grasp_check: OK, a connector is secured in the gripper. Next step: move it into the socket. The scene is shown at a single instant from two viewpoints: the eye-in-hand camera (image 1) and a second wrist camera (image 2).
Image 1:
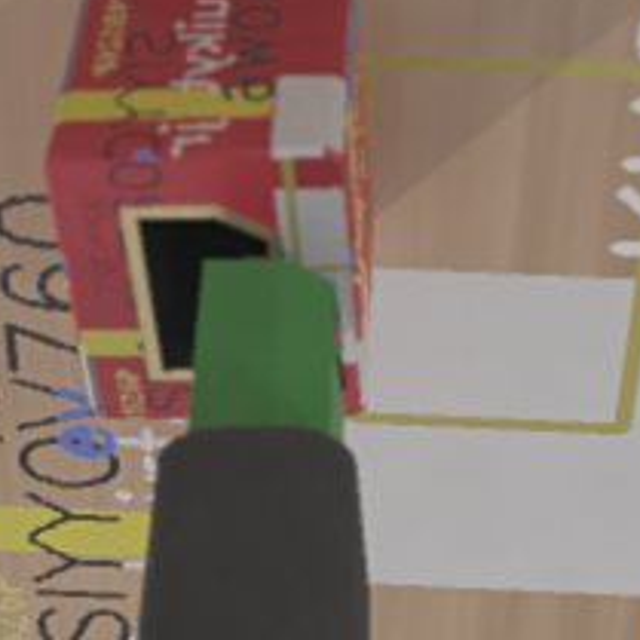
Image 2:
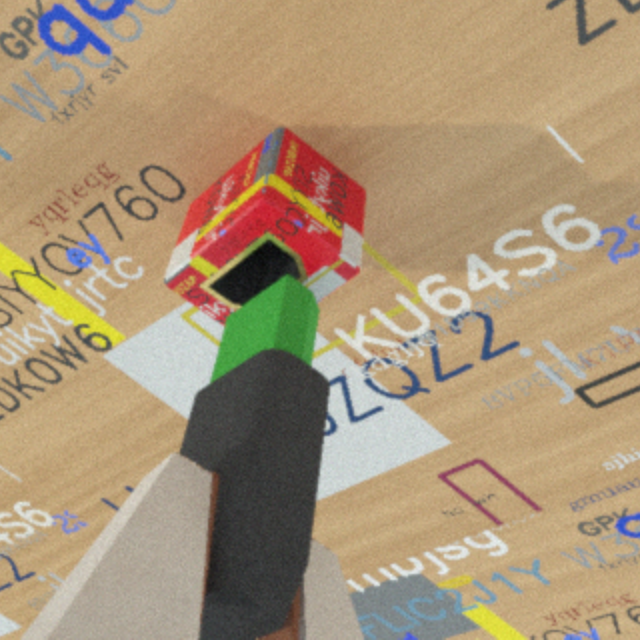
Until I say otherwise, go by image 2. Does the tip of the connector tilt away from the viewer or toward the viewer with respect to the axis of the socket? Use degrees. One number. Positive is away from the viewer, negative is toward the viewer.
-2.4

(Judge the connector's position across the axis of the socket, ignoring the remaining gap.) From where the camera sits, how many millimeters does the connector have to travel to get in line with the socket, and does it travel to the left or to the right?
3.7 mm, to the left

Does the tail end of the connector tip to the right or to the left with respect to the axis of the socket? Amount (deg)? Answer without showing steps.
Left, 0.7 degrees

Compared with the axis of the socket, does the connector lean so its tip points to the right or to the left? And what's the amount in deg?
Right, 0.7 degrees

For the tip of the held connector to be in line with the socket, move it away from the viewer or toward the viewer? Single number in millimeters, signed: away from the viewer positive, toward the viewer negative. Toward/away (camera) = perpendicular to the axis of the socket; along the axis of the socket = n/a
-2.7

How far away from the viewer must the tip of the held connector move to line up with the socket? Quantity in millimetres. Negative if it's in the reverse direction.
-2.7
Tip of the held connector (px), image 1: [278, 330]
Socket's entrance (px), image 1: [212, 295]
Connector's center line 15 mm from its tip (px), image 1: [265, 546]
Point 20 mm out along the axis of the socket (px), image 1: [179, 574]
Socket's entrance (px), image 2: [258, 278]
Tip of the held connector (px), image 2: [277, 309]
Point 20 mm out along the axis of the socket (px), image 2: [233, 394]
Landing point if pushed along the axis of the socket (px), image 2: [280, 295]
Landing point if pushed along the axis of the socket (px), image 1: [281, 297]
